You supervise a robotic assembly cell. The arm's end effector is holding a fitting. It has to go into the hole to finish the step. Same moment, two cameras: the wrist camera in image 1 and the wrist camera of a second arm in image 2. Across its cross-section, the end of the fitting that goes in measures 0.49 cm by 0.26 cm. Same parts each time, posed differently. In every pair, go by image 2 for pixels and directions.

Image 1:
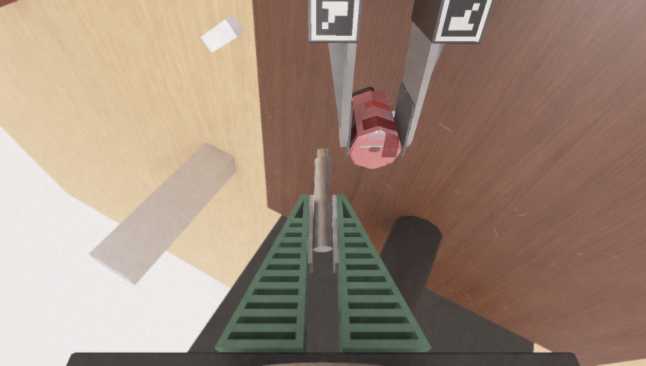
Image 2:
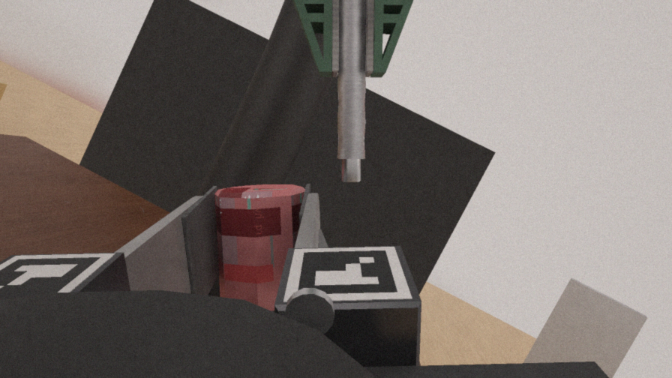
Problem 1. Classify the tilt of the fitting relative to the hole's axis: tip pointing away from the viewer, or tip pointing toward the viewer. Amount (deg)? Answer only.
0 degrees

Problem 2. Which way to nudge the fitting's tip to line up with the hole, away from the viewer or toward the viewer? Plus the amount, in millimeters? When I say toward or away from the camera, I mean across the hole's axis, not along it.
2.9 mm away

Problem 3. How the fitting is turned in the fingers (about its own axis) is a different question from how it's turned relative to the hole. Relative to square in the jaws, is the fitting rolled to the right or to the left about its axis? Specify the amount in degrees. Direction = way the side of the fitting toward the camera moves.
12 degrees right

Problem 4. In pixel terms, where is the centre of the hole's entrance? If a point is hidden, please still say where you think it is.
[262, 188]

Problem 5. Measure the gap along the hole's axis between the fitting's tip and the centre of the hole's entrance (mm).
1.4

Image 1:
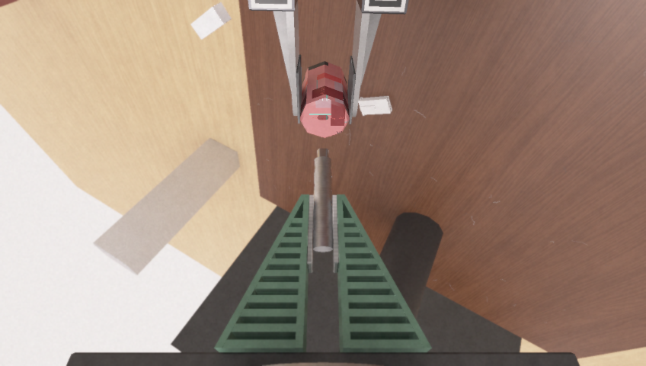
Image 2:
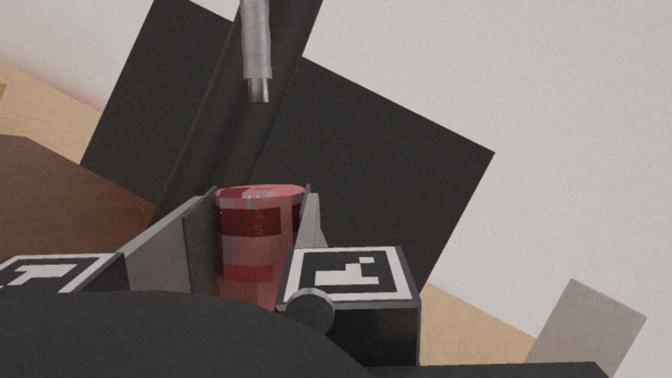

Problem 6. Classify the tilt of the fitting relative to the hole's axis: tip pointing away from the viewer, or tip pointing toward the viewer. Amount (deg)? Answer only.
0 degrees

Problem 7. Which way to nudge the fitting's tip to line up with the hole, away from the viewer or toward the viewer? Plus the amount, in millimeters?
0.0 mm

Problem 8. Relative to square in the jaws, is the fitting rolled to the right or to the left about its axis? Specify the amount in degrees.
0 degrees

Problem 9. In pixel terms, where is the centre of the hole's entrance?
[262, 188]

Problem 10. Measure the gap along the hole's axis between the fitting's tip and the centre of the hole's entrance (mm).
22.1

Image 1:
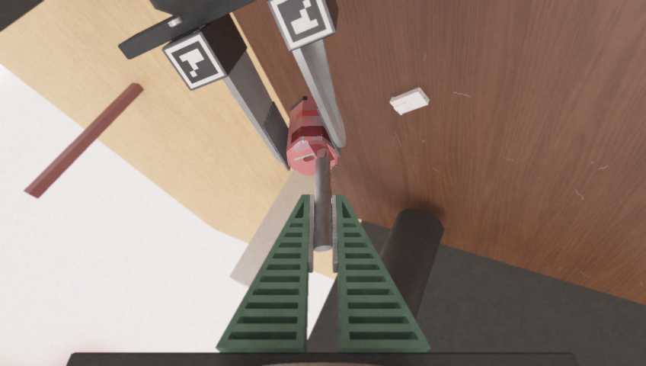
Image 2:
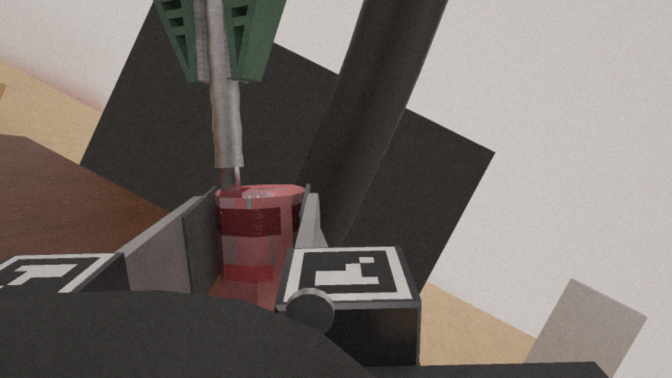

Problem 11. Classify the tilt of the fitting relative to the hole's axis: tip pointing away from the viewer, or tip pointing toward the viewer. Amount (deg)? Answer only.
1 degree away

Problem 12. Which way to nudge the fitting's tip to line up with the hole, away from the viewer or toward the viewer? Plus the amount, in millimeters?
0.7 mm away

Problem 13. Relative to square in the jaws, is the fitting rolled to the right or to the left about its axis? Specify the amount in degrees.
24 degrees right

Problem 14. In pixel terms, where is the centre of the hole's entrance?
[262, 188]

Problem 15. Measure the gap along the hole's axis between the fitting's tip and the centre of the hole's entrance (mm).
0.2

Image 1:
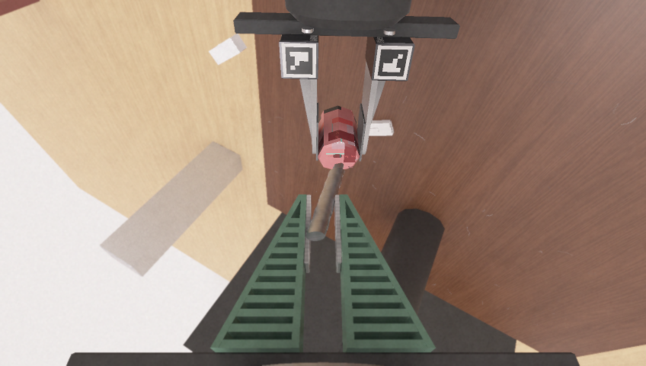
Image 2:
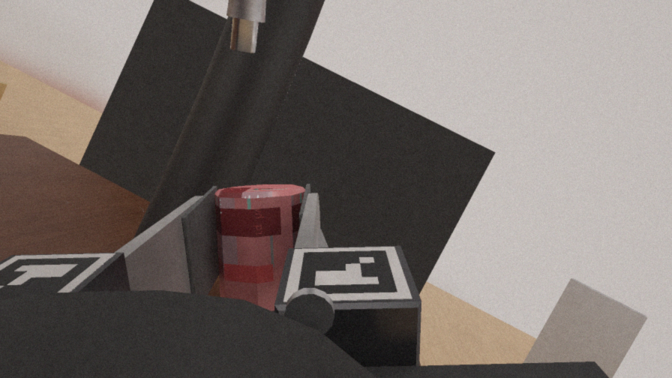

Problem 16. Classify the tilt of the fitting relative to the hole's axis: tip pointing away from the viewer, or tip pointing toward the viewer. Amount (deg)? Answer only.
19 degrees away

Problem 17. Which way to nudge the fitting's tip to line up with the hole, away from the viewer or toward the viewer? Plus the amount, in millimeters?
24.3 mm away

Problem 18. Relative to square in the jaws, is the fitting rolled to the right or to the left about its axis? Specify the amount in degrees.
19 degrees right

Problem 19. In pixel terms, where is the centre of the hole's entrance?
[262, 188]

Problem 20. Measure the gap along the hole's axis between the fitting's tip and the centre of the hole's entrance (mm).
29.7

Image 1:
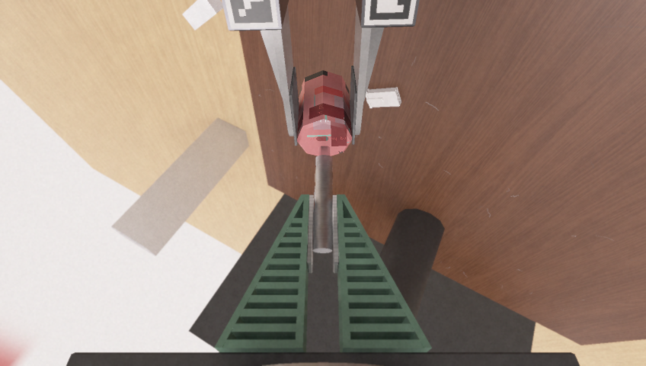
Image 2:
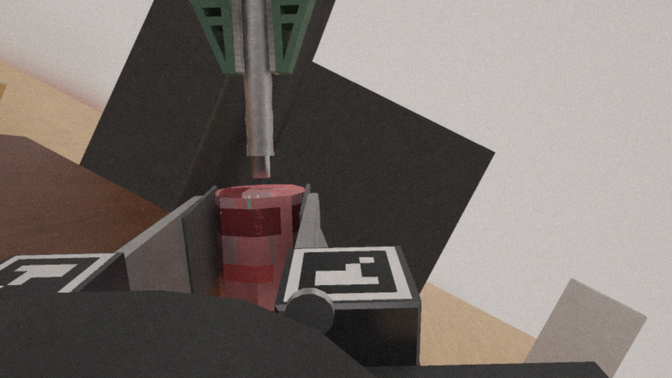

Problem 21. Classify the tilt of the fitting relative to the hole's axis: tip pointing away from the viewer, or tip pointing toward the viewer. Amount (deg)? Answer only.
2 degrees away

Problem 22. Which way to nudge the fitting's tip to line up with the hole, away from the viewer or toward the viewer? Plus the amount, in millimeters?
2.9 mm toward

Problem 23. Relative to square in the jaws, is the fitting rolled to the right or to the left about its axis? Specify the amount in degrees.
0 degrees

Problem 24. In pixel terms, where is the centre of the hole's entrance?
[262, 188]

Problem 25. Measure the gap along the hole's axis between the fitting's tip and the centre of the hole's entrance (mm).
2.8

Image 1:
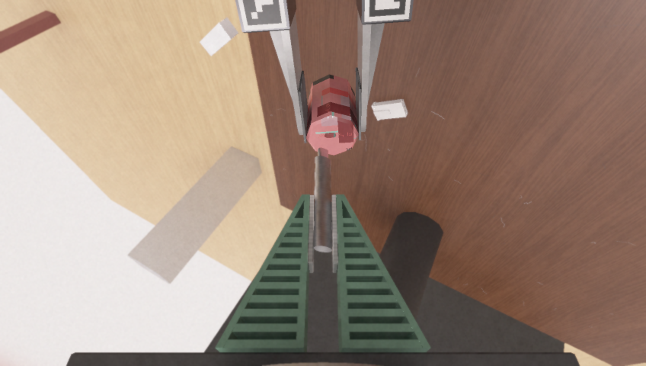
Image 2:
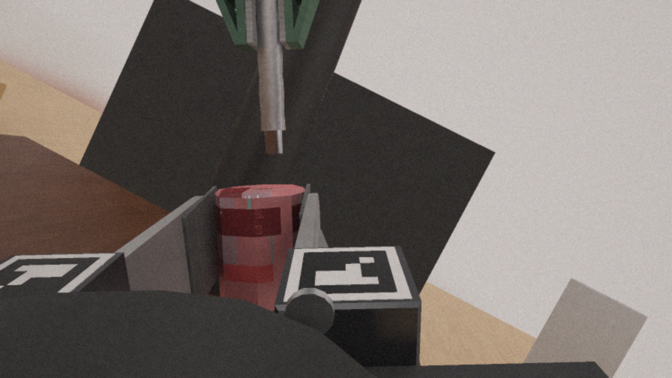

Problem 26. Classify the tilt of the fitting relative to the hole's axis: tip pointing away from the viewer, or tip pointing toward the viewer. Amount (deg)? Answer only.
0 degrees

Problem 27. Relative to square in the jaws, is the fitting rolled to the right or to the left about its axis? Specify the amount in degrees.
25 degrees left

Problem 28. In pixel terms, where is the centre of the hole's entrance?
[262, 188]

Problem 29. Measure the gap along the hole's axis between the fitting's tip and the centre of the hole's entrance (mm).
9.1
